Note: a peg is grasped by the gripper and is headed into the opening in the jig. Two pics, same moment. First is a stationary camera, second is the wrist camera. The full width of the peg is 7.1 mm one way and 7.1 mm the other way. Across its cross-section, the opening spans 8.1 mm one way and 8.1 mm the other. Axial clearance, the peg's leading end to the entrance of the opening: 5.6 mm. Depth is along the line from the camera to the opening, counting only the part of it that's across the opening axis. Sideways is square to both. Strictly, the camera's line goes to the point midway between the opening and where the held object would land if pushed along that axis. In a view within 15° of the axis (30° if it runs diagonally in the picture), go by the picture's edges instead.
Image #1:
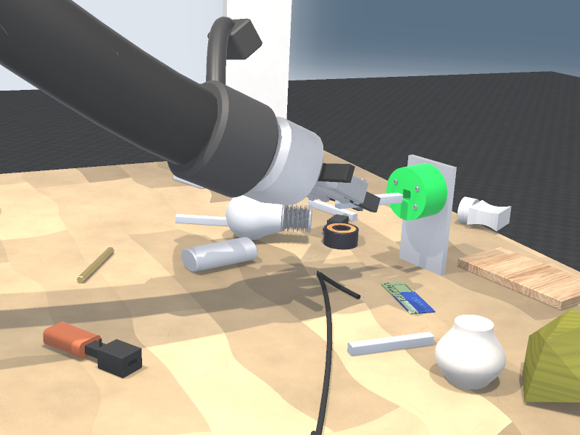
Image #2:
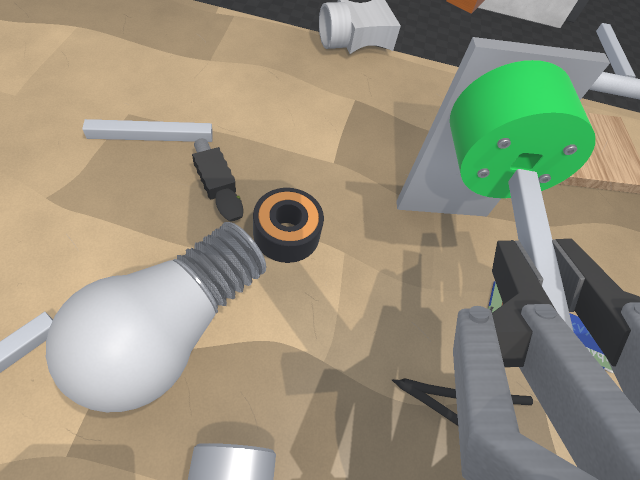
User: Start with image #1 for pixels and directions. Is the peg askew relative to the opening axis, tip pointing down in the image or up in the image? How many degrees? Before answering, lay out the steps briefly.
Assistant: Tip at (399, 197)
50 mm back along its center line: (349, 202)
If it were straight, that would be at (354, 207)
The difference has a component of 5.9 px up in the image
At about 1.3 px/mm, that's 5.9 / 1.3 = 4.5 mm
Its back end leans asin(4.5 / 50) = 5° that way, so its tip points down in the image
Answer: down, 5°
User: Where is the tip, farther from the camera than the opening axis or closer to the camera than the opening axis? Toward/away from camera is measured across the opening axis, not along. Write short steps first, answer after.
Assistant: Image #1: tip at (399, 197), opening at (406, 195)
Image #2: tip at (522, 177), opening at (526, 162)
Let g be the gap along the axis, d the offset away from image #1's camera, and s the offset downward in image #1
s ≈ 1.0 mm
In image #1 it looks 5.6 mm out along the axis: 0.7 g + 0.71 d = 5.6
In image #2 it looks 4.6 mm out along the axis: 0.8 g - 0.17 d + 0.58 s = 4.6
Solving: g = 5.5 mm, d = 2.4 mm
Answer: farther
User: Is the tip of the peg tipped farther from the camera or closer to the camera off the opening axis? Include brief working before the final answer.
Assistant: If it were straight, the peg would be seen about 45° from end-on
It's seen about 51° from end-on
Its back end leans 51 - 45 = 6° farther from the camera, so its tip points closer to the camera
Answer: closer
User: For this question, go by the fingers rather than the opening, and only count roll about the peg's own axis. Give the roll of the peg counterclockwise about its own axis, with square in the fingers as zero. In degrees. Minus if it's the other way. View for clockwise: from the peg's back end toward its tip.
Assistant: -12
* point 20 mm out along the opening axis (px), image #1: (388, 198)
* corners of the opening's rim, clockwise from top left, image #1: (403, 189), (410, 191), (409, 201), (402, 198)
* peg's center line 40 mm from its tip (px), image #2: (542, 277)
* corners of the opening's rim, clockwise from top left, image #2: (521, 153), (543, 155), (531, 170), (509, 168)
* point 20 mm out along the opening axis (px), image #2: (541, 209)
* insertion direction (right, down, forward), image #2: [0.00, -0.85, 0.52]
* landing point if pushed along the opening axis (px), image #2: (518, 165)
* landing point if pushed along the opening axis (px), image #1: (404, 196)
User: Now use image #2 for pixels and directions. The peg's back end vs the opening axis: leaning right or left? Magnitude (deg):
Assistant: left, 4°
